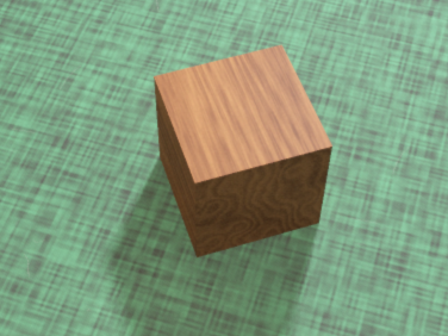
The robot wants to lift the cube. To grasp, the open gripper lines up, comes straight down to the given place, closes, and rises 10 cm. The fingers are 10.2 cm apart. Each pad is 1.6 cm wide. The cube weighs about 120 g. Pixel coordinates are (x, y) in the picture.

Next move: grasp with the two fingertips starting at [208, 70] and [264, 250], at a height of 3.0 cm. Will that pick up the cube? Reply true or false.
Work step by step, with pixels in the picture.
Way in: clear.
The fingers overlap it by 3.0 cm from their tips.
Width at the pads: 6.0 cm
Once gripped, the pads press on it about 5° from head-on.
Weight: about 120 g
Center of mass: [239, 151], 0.2 cm horizontally from the middle of where it's gripped
The pads can hold that.
Answer: true
